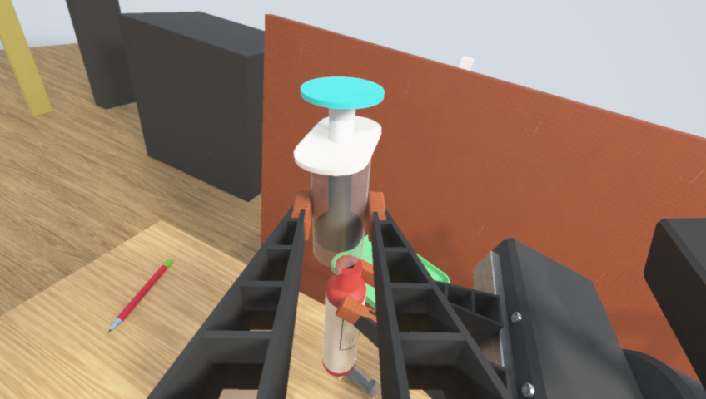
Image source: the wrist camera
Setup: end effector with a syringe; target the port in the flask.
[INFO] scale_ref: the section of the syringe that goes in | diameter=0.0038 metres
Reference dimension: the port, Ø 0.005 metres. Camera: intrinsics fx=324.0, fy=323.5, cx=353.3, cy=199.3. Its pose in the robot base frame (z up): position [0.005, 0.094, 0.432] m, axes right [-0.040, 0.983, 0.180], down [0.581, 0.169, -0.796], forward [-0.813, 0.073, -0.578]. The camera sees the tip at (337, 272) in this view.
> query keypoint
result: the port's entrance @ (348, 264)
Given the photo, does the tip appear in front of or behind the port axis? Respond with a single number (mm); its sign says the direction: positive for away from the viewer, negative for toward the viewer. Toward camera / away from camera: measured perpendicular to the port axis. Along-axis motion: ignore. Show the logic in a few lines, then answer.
Tip at (337, 272), port at (348, 264)
Gap along the axis ≈ 1.1 mm
Pushed straight in, it lands at (337, 273)
Its miss has a component of 10.3 px toward the viewer
Scale that way ≈ 1.79 px/mm
Offset = 10.3 / 1.79 = 5.8 mm
Answer: -5.8
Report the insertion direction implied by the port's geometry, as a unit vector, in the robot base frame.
[0.01, 0.10, -1.00]
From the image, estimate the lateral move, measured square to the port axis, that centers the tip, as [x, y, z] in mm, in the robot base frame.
[-5.8, 4.4, 0.4]
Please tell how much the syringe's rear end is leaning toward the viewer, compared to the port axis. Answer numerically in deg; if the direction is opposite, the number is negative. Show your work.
If it were straight, the syringe would be seen about 42° from end-on
It's seen about 41° from end-on
Its rear end leans 42 - 41 = 1° toward the viewer, so its tip points away from the viewer
Answer: 1
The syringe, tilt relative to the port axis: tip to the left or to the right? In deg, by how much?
2 deg right
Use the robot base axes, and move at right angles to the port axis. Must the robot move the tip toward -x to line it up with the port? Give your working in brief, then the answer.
Move to the right ≈ 4.4 mm, along [0.00, 1.00, 0.10]
Move away from the viewer ≈ 5.8 mm, along [-1.00, 0.01, -0.01]
x: 4.4 × 0.0 + 5.8 × -1.0 = -5.8 mm
Answer: yes
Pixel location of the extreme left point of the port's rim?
(343, 264)
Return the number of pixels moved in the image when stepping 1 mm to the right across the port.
2.3
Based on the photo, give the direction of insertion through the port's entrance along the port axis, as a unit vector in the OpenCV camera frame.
[-0.08, 0.81, 0.58]
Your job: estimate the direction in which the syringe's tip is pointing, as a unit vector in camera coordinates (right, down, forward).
[-0.05, 0.81, 0.59]
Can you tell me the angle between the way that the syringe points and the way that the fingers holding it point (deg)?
90
